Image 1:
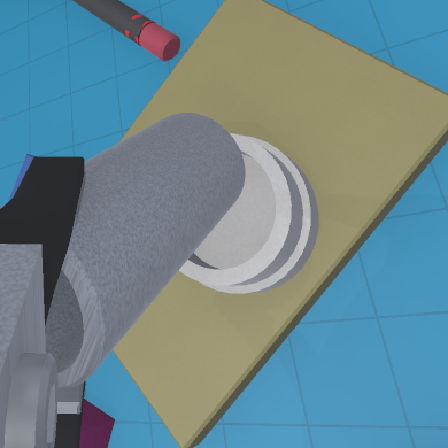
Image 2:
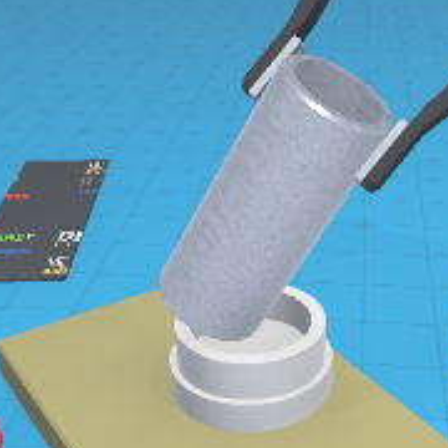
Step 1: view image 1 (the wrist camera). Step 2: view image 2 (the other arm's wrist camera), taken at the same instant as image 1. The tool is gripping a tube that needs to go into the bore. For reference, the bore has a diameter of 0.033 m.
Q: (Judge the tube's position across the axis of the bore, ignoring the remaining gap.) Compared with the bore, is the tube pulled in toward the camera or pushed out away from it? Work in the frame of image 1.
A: Pushed out
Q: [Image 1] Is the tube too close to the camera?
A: No.
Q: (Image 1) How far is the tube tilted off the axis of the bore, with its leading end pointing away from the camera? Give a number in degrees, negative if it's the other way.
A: 11
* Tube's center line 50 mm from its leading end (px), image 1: (89, 248)
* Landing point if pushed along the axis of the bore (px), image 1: (202, 170)
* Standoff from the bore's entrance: 7.3 mm
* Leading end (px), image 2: (211, 298)
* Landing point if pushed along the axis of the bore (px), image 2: (212, 321)
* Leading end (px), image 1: (191, 165)
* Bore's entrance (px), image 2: (250, 319)
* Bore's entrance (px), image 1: (215, 204)
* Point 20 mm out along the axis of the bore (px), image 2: (249, 254)
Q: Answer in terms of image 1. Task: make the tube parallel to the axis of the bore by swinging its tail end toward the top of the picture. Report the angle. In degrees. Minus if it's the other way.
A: 27
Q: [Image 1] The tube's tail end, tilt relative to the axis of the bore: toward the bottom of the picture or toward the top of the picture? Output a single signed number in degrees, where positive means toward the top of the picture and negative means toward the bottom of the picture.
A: -27
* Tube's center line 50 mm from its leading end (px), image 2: (300, 154)
